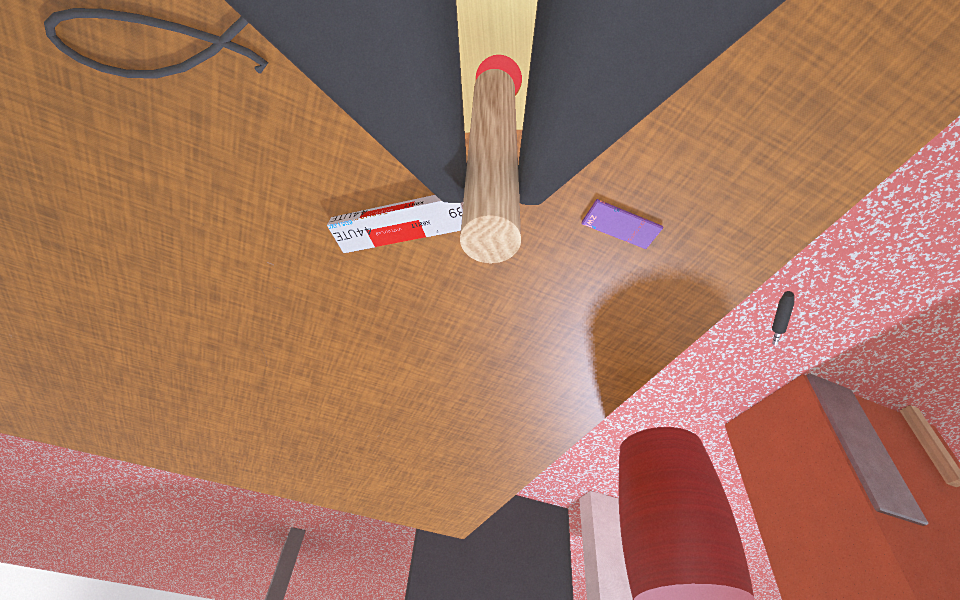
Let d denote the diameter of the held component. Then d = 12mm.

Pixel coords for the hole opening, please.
(498, 79)
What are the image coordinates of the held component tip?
(494, 90)
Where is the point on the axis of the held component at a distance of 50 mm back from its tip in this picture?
(491, 187)
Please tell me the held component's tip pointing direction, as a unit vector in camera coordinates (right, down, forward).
[0.02, -0.73, 0.68]
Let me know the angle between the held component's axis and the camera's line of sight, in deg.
23 degrees
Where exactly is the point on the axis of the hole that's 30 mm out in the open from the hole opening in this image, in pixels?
(493, 117)
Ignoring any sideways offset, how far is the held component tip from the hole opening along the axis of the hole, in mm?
22.1 mm
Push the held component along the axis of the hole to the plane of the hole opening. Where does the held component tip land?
(498, 64)
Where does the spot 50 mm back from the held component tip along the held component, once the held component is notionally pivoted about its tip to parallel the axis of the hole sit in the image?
(482, 177)
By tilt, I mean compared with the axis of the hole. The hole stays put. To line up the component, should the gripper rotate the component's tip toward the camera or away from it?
Rotate the tip 3° away from the camera.
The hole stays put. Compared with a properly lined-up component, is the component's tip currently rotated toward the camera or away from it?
The tip is rotated 3° toward the camera.
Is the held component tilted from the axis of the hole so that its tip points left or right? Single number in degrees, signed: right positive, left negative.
-3
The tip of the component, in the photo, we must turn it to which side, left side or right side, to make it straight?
right
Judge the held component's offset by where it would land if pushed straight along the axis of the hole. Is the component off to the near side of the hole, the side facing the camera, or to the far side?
near
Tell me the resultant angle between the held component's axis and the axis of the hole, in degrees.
4 degrees
